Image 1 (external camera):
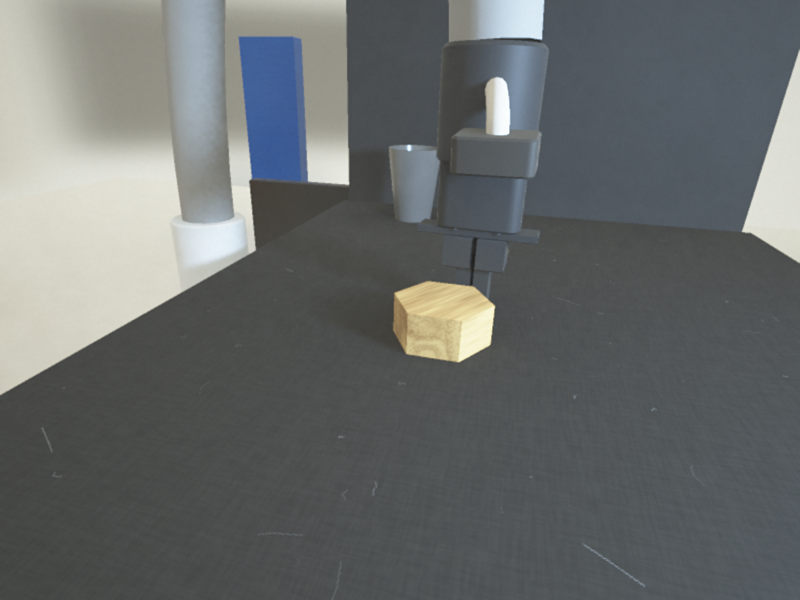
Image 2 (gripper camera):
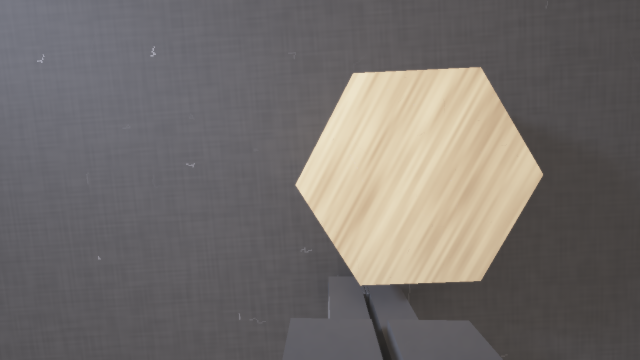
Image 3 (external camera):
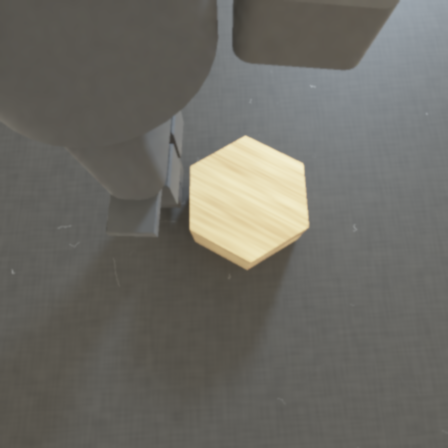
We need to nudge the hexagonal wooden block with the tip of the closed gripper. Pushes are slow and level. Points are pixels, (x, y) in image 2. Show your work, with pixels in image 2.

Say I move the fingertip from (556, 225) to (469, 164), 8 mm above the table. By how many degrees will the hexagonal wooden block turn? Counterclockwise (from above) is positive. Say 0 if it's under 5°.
Center of mass: (404, 176)
Looking along the push, its line passes 19 mm right of the center of mass.
Pushing on the right turns it counterclockwise.
Answer: 26
